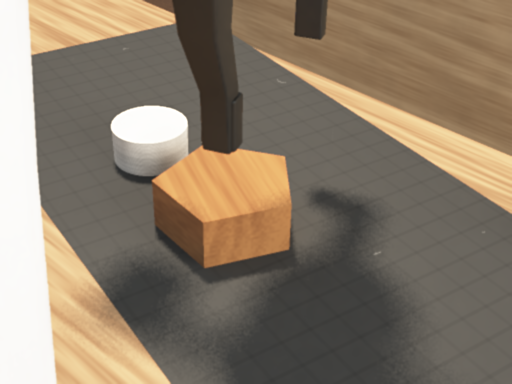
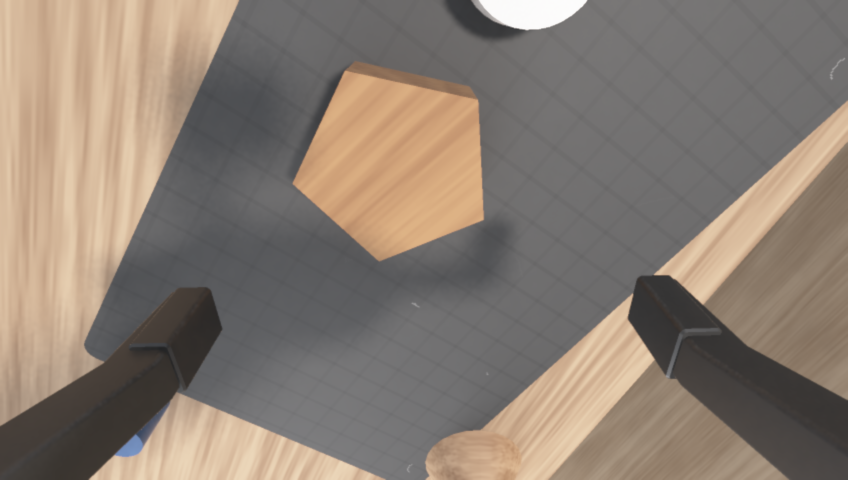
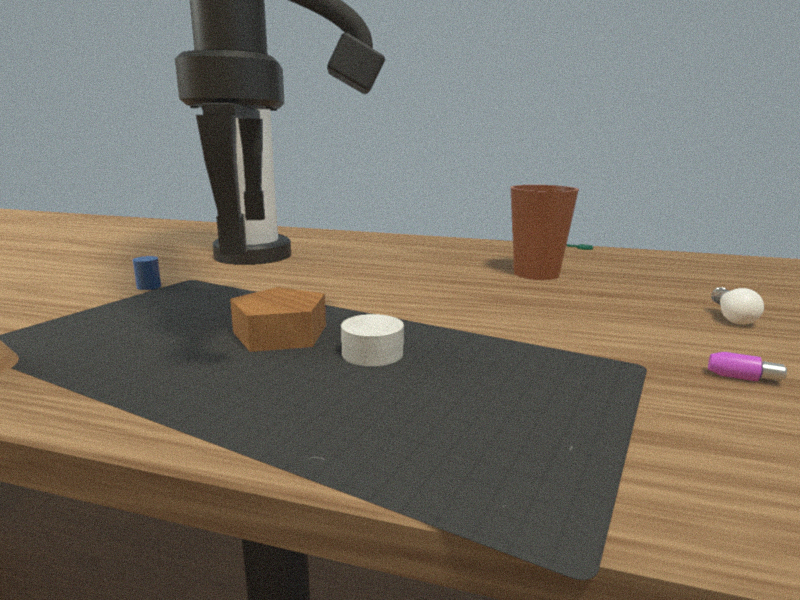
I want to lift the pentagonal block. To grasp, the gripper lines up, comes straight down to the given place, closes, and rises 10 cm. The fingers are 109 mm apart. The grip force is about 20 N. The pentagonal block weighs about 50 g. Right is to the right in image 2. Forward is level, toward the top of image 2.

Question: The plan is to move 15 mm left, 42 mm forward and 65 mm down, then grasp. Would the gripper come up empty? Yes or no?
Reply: No
